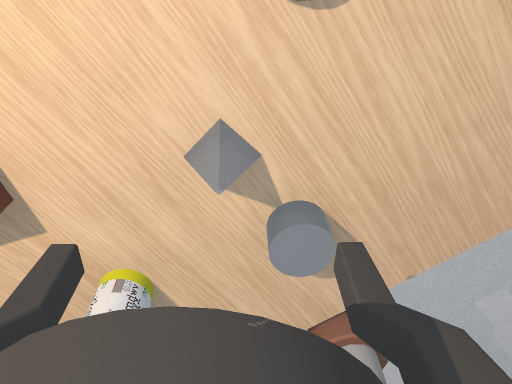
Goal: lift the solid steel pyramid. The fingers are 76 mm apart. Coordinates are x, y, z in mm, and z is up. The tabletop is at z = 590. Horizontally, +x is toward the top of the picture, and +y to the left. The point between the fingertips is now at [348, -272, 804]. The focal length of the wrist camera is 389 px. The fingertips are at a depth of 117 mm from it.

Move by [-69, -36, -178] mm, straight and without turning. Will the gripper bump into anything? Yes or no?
Yes
